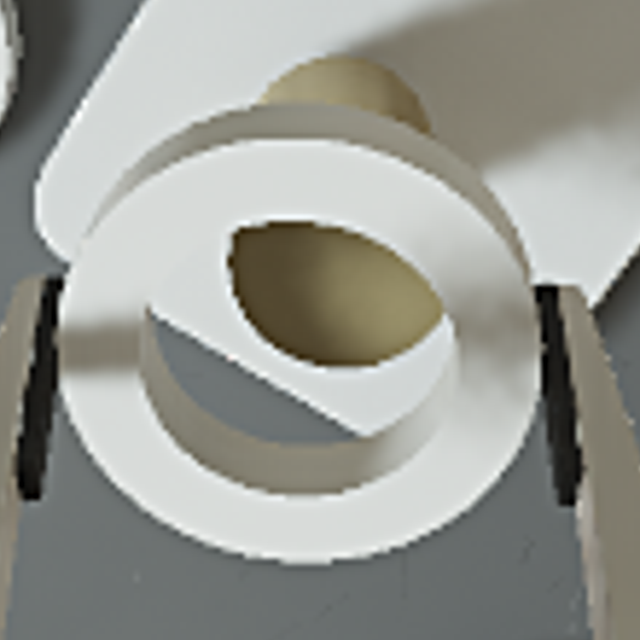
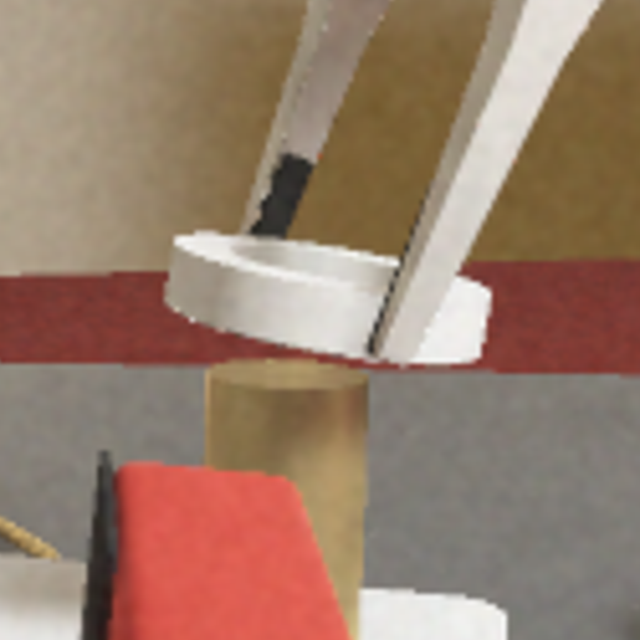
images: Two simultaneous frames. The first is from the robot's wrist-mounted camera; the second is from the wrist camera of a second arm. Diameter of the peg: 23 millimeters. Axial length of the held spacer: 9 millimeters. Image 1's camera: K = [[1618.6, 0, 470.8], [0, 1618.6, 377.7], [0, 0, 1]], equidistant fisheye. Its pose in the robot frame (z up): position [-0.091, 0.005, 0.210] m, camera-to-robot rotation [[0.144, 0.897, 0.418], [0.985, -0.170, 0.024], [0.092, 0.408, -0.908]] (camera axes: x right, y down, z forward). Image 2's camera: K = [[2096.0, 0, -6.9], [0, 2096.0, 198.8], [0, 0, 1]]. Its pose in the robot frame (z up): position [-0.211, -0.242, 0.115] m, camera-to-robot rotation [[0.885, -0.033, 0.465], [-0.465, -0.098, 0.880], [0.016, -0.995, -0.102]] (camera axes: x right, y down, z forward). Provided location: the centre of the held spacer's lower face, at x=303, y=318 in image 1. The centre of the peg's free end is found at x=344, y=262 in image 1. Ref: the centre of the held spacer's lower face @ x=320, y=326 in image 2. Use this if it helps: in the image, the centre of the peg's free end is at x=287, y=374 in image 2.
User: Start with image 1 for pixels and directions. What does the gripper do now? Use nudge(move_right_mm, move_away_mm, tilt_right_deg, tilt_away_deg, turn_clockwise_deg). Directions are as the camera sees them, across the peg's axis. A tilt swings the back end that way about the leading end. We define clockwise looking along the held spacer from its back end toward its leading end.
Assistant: nudge(4.2, -2.9, 3, -7, 0)
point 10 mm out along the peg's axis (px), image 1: x=346, y=299
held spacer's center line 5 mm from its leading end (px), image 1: x=299, y=344
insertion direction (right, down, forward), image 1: [-0.09, -0.41, 0.91]
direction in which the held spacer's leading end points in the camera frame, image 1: [-0.03, -0.52, 0.86]
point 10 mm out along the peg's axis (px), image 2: x=289, y=304
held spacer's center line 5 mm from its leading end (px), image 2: x=326, y=292
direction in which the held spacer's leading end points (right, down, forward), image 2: [-0.15, 0.98, 0.12]
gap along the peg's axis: 7.4 mm
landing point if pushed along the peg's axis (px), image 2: x=318, y=378
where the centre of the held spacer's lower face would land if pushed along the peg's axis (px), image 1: x=303, y=290
